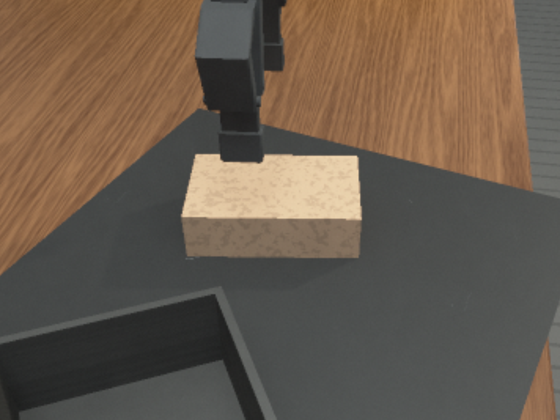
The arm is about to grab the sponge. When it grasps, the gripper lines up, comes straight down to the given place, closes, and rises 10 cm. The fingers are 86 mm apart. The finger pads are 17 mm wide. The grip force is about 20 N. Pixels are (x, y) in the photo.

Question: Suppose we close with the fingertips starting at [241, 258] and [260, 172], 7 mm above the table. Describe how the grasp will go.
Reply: It's held firmly, and lifts cleanly.
